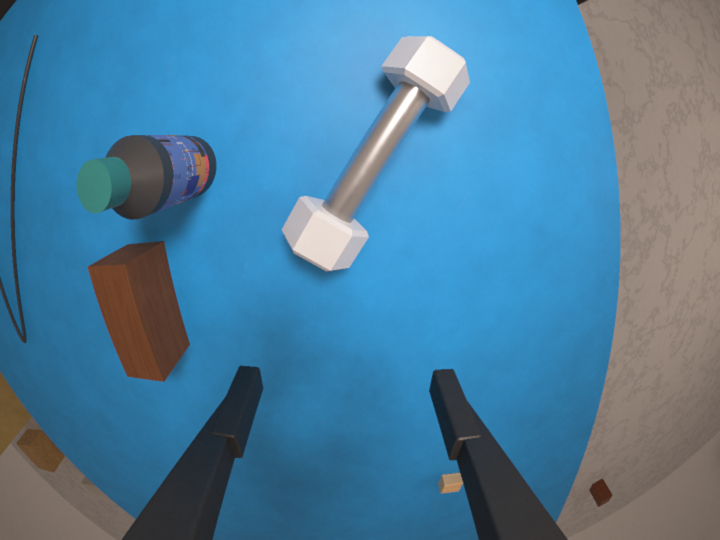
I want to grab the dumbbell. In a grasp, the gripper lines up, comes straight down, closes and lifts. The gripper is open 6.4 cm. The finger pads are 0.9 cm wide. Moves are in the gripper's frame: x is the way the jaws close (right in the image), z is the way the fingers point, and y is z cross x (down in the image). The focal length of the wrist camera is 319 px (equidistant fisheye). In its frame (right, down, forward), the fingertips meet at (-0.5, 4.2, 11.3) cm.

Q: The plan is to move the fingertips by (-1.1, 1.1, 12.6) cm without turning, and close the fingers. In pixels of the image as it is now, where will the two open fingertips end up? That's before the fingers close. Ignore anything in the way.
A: (290, 277) and (376, 279)

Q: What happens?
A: The fingers miss it, and close on air.

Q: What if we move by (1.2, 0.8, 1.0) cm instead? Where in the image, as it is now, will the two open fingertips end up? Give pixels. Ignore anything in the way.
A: (298, 380) and (450, 379)

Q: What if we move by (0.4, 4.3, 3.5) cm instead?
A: (294, 396) and (411, 397)
